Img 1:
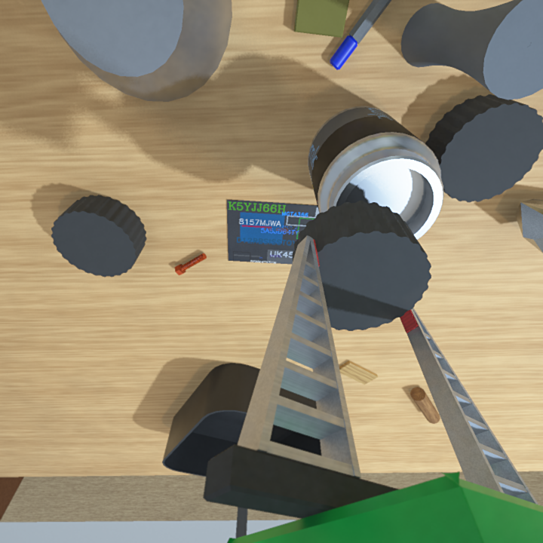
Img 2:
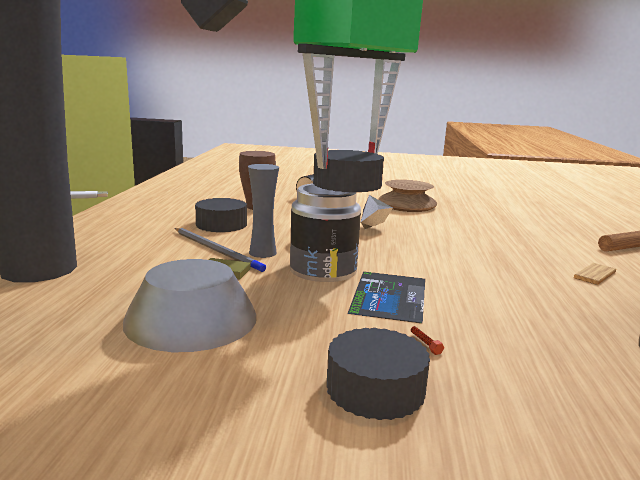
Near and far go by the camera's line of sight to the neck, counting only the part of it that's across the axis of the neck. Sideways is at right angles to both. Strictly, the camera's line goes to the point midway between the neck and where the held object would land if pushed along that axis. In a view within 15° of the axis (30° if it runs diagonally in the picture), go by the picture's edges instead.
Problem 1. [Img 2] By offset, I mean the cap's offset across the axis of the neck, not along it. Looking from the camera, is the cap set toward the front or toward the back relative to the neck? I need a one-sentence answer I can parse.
It is set toward the front.

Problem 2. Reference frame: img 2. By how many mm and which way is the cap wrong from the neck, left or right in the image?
16.4 mm right

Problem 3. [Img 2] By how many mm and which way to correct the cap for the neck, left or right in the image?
16.4 mm left

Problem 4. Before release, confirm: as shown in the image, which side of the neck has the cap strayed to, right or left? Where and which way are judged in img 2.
Right
